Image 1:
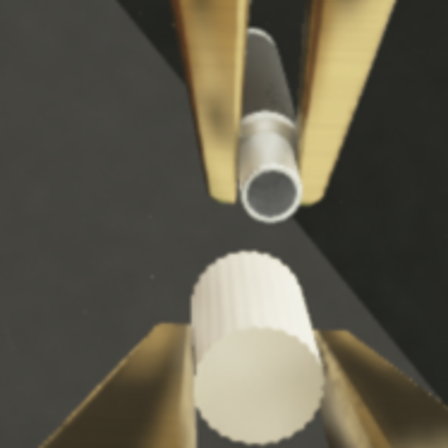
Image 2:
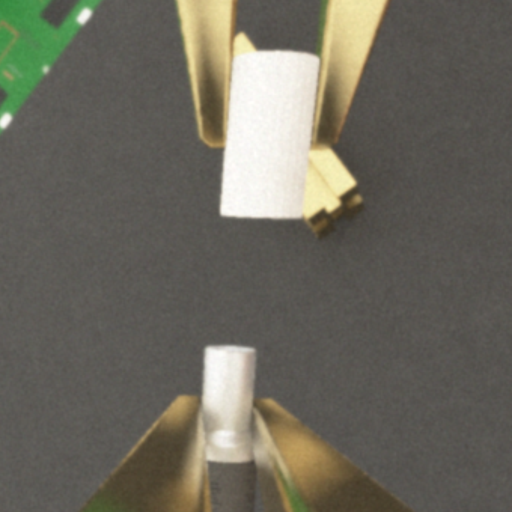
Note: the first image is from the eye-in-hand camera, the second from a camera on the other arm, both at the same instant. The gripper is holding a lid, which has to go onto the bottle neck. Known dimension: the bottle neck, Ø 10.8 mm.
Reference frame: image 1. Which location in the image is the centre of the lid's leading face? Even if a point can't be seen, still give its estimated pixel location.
(246, 303)

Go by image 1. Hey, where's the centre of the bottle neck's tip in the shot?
(271, 194)

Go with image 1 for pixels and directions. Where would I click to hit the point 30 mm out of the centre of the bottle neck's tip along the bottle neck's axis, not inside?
(285, 269)

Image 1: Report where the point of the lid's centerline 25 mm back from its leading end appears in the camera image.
(256, 371)

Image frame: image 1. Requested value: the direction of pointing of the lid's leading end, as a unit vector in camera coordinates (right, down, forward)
[0.05, -0.42, 0.90]

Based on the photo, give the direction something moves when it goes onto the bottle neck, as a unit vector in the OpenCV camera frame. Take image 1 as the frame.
[0.05, -0.52, 0.85]

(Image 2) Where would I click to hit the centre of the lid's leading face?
(261, 215)

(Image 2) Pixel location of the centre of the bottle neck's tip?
(230, 348)

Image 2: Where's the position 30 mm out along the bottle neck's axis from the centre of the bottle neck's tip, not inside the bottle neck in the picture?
(240, 201)

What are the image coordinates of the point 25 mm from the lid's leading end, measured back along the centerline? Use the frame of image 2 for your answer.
(273, 85)

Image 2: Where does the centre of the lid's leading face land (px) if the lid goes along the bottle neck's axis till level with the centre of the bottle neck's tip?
(251, 346)

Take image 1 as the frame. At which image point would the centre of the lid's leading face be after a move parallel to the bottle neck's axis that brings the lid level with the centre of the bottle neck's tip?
(239, 230)

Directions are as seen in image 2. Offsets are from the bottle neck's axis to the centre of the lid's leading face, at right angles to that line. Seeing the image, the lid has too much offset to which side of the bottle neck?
The right

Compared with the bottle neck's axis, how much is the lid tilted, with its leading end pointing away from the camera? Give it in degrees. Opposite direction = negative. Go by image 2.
6.4

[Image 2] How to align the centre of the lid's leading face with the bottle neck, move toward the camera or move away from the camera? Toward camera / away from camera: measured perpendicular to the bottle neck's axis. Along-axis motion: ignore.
toward

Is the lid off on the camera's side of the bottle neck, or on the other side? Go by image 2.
the other side

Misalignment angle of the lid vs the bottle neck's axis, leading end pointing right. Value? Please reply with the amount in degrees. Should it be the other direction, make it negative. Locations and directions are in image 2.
-0.9
